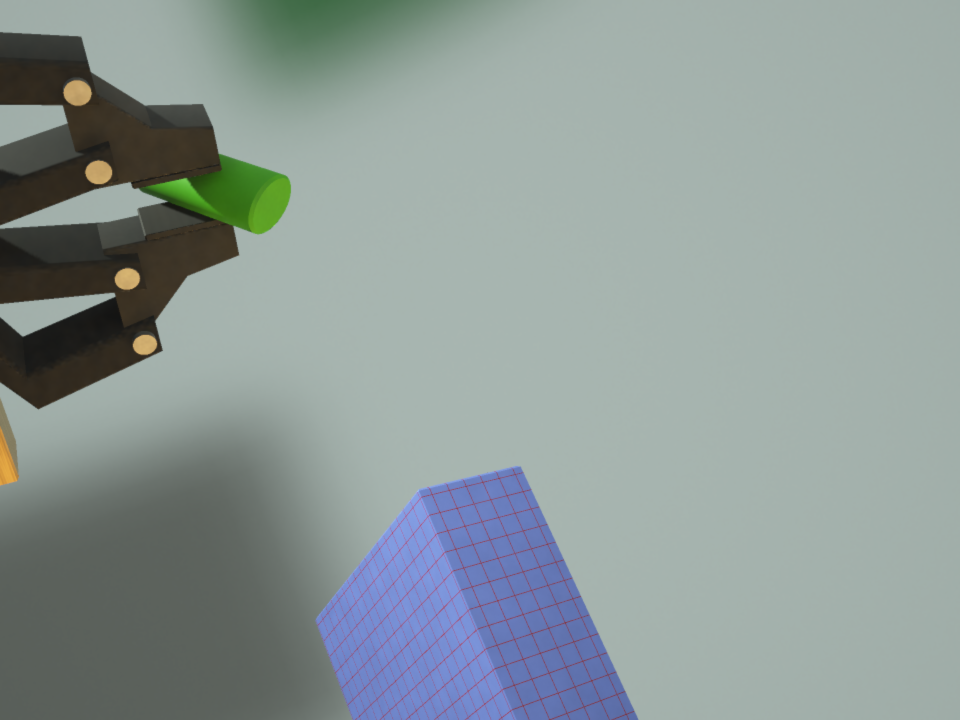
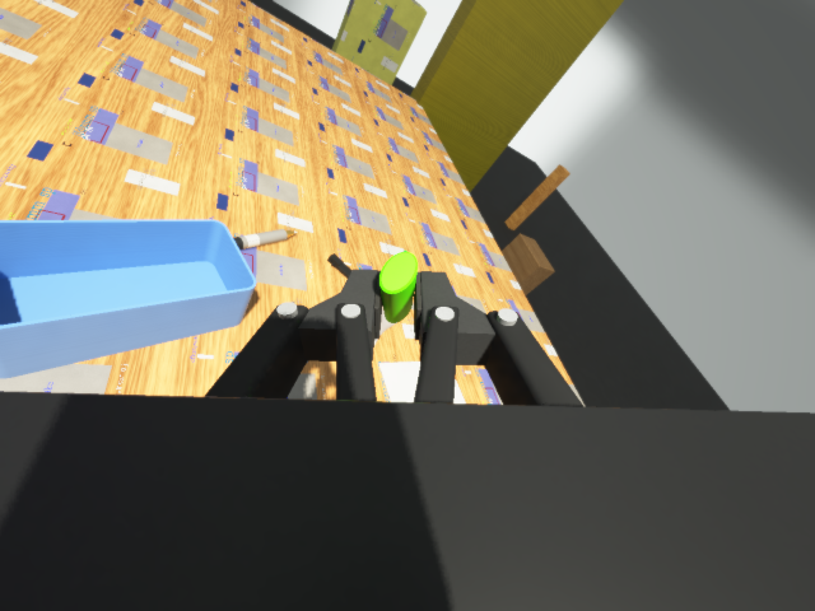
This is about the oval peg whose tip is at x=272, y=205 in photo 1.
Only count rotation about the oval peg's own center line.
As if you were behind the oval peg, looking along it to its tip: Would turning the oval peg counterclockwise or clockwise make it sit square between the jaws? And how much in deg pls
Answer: Counterclockwise, 31°

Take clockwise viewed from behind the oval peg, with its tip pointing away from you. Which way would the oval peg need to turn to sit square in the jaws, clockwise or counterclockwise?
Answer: Counterclockwise

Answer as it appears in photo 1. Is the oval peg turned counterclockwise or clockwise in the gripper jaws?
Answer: Counterclockwise

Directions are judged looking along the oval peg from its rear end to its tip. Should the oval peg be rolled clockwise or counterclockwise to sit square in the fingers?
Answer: Counterclockwise
